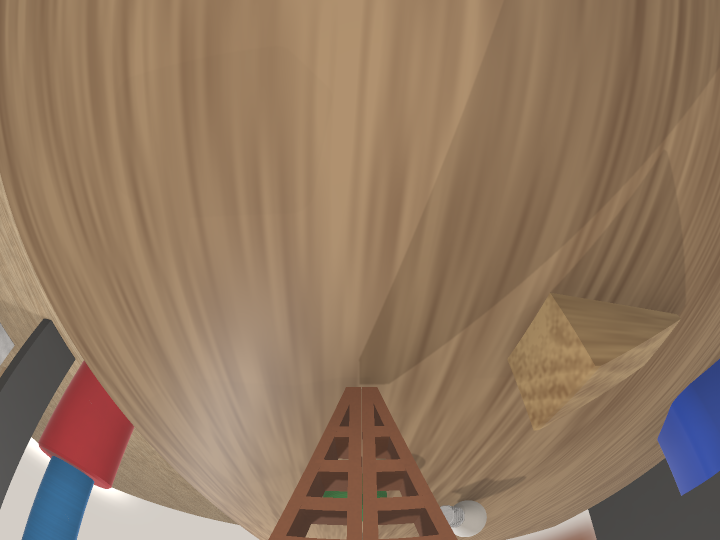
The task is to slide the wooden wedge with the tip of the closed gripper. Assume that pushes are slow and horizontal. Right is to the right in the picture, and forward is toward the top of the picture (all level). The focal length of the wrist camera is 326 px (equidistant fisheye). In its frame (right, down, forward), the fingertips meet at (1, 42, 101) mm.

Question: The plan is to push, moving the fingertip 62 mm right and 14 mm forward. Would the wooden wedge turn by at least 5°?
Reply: No.

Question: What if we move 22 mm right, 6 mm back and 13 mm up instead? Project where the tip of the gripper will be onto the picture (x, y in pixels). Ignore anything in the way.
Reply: (429, 438)

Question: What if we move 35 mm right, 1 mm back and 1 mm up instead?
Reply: (465, 397)

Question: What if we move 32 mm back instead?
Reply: (361, 439)
